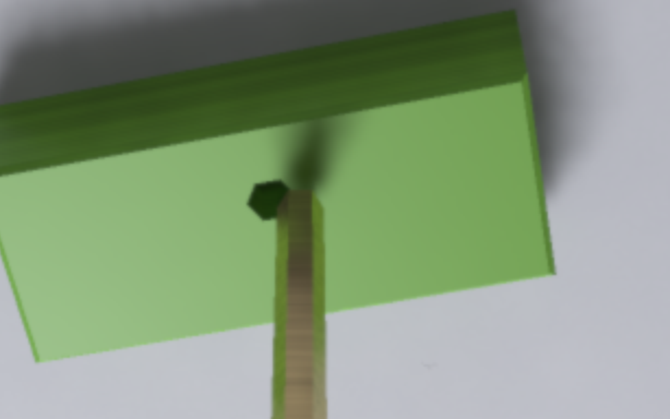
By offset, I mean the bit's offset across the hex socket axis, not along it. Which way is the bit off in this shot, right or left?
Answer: It's off to the right.
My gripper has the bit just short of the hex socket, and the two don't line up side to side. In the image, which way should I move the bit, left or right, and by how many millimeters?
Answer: Left, 3 mm
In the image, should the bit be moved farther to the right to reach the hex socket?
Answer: No
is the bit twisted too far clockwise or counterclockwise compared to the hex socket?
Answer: clockwise
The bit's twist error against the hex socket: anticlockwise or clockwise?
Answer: The twist error is clockwise.
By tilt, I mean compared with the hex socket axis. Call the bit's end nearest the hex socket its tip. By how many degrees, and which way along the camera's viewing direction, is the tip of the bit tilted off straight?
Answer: 9° away from the camera
